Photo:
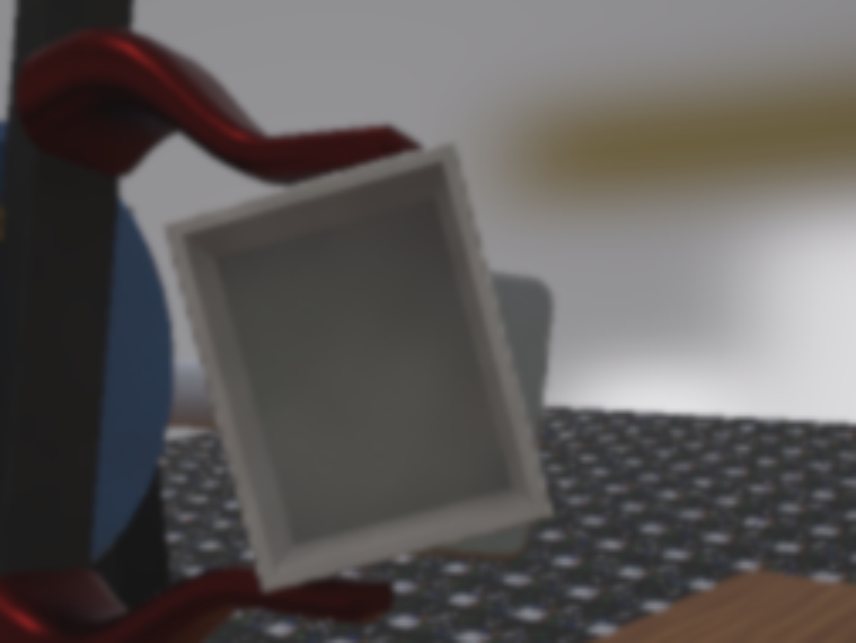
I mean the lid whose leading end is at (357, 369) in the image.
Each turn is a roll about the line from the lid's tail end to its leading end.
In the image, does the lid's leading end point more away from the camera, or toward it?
Toward

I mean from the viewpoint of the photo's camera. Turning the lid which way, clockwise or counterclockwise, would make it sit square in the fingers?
Clockwise

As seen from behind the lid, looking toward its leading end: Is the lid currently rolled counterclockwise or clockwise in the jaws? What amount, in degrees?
19.4° clockwise

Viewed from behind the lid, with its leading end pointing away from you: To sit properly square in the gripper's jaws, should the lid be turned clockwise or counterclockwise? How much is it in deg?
19.4° counterclockwise
